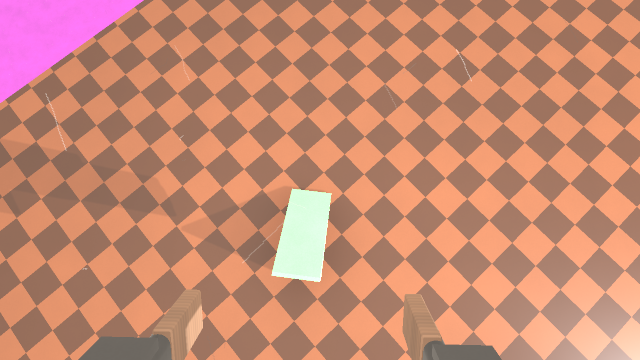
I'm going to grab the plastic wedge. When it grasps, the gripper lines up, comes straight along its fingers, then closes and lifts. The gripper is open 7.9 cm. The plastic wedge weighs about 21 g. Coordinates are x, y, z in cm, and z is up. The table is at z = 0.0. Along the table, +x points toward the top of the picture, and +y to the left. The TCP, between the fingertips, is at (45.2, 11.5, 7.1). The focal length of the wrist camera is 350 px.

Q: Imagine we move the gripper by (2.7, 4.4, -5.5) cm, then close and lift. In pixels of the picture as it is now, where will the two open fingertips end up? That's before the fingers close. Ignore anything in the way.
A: (163, 245) and (301, 248)

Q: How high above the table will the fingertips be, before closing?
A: 1.6 cm

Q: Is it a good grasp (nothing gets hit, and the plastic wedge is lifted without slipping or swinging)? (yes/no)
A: no

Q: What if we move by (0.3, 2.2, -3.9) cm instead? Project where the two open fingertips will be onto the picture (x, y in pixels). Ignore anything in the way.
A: (186, 294) and (342, 297)

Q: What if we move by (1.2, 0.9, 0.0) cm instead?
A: (182, 278) and (378, 282)

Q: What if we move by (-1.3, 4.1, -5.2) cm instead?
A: (157, 322) and (305, 325)
